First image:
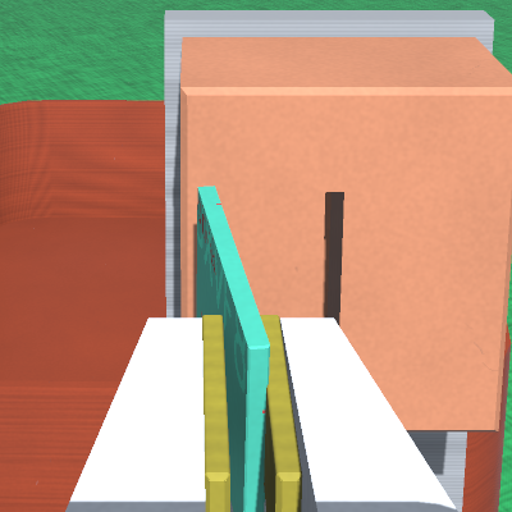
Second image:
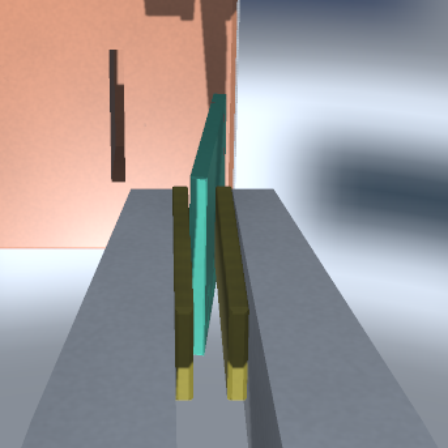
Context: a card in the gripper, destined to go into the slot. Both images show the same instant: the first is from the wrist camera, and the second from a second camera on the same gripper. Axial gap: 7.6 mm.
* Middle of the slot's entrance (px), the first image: (332, 278)
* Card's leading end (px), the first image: (204, 272)
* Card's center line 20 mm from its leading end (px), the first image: (233, 374)
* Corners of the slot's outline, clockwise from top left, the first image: (325, 192), (344, 192), (338, 362), (320, 362)
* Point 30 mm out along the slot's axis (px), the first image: (366, 411)
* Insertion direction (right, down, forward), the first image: [0.00, -0.24, 0.97]
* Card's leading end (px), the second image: (218, 164)
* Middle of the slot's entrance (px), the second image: (117, 117)
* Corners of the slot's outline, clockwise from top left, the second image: (108, 49), (123, 49), (125, 181), (111, 181)
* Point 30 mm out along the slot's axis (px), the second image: (104, 216)
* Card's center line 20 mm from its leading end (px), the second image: (206, 223)
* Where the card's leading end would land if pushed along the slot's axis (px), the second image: (216, 142)
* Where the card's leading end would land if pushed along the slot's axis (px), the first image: (204, 245)

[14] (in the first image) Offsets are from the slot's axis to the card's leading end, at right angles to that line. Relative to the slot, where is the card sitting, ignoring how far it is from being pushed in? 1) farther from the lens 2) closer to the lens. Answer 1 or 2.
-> 2

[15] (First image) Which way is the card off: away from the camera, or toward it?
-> toward

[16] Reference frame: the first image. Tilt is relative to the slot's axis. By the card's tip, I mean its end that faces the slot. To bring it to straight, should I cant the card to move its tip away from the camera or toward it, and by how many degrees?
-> Tip away from the camera, 7°

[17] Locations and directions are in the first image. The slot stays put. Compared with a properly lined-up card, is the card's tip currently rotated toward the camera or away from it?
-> The tip is rotated 7° toward the camera.

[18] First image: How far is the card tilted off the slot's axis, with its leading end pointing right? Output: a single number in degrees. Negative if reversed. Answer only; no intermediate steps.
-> -7

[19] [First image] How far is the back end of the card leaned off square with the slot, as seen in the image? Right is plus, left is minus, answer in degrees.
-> 7°

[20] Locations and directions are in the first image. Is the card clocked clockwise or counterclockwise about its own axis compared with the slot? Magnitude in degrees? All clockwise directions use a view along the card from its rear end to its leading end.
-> 0°

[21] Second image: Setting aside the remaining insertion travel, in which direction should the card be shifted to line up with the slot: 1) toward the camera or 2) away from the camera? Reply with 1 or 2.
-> 1

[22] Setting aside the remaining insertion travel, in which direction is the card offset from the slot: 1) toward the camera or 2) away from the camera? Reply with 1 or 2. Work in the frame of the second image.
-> 2
